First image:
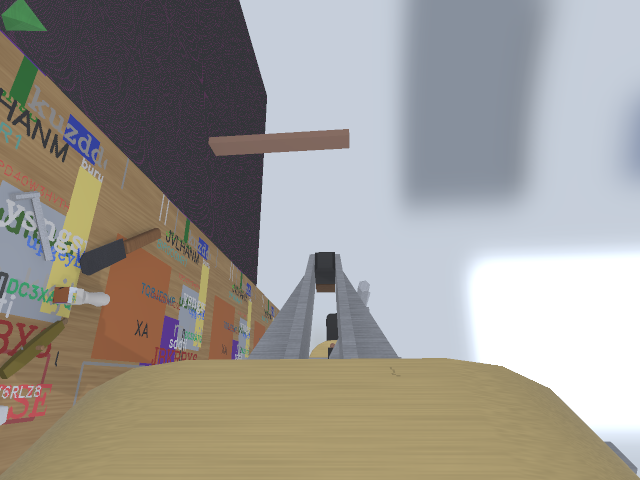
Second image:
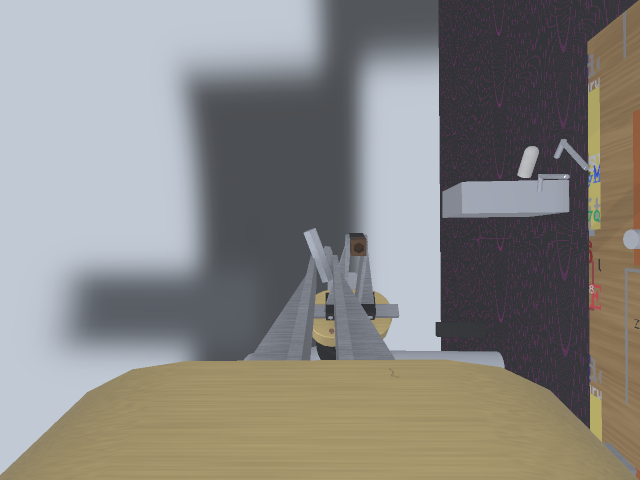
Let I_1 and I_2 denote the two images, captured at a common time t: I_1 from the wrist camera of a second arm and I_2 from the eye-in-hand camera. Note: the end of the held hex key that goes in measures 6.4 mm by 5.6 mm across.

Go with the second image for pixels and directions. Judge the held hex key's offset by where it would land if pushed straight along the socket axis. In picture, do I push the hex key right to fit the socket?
Yes
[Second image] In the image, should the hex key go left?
No
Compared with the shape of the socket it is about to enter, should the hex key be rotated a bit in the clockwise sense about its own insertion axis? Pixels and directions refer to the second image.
Yes
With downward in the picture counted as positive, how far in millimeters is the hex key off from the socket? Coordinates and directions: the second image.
+2 mm
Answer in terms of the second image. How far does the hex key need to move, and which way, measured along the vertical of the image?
2 mm toward the top
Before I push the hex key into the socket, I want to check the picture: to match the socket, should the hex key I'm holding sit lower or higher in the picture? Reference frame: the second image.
higher
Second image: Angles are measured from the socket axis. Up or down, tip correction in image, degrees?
Up 4°
